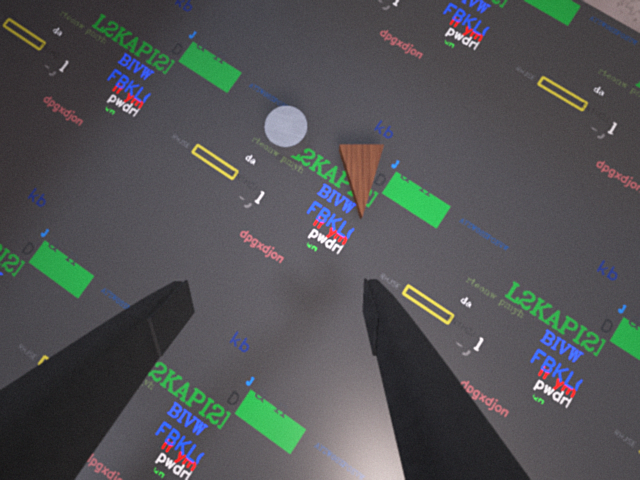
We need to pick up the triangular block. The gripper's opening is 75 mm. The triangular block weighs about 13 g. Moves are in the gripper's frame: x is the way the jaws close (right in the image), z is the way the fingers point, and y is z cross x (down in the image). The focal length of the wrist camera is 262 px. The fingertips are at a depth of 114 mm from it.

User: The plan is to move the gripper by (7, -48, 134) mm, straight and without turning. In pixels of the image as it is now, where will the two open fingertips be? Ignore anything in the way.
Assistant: (263, 160) and (351, 159)

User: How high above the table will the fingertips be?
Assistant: 42 mm

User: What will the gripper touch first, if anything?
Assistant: Nothing

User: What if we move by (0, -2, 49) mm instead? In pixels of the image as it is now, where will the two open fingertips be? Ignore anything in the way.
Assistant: (228, 249) and (351, 248)

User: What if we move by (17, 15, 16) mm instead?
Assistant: (244, 302) and (390, 301)

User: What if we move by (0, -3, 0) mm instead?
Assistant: (190, 290) and (363, 288)

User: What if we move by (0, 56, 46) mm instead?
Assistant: (239, 330) and (349, 329)
